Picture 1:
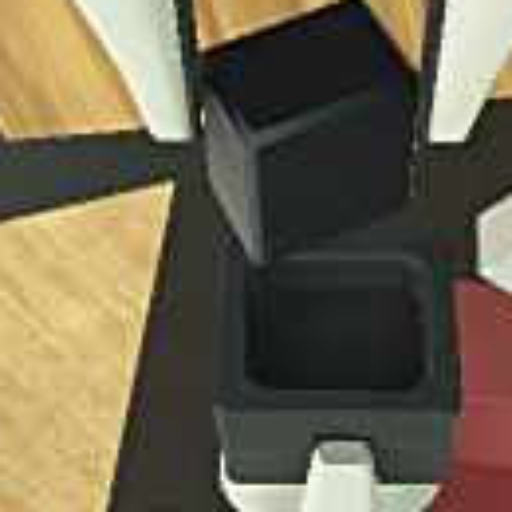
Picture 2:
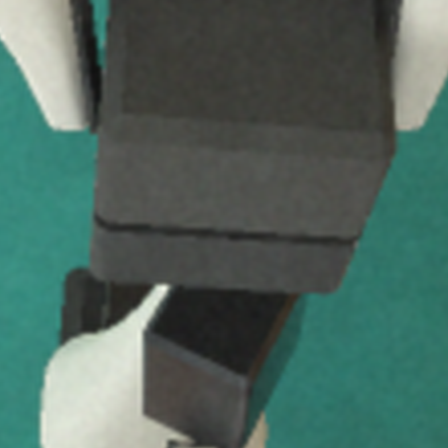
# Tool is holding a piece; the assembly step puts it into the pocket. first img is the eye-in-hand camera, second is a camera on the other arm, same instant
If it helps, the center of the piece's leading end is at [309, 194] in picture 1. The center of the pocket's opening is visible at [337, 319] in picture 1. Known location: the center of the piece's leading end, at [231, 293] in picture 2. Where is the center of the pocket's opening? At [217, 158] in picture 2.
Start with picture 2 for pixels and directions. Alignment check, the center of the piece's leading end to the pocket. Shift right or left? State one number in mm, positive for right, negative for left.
-4.5
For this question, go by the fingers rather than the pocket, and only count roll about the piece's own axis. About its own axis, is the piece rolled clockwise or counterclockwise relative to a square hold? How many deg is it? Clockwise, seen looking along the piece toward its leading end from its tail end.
counterclockwise, 26°
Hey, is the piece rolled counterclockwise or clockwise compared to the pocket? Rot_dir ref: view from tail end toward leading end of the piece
counterclockwise
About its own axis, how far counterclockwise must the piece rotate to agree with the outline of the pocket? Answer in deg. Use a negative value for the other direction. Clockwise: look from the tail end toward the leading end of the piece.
-26
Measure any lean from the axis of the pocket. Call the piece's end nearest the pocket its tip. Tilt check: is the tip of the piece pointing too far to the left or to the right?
left
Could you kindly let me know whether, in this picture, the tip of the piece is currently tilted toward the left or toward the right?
The tip is tilted toward the left.
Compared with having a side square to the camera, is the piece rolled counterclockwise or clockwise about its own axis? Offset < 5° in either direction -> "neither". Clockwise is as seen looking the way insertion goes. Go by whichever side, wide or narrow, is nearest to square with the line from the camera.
counterclockwise
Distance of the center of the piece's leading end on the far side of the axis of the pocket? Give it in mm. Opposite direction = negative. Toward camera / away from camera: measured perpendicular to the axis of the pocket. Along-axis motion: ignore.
-2.4
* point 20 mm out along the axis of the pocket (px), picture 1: [341, 231]
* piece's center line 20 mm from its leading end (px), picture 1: [307, 67]
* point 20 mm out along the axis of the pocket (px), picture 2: [195, 260]
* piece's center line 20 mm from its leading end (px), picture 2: [221, 373]
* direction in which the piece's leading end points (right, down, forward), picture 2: [0.06, -0.59, -0.80]
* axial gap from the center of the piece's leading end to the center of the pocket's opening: 20.7 mm
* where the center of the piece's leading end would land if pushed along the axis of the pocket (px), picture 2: [259, 191]
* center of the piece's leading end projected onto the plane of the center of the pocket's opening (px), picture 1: [309, 288]
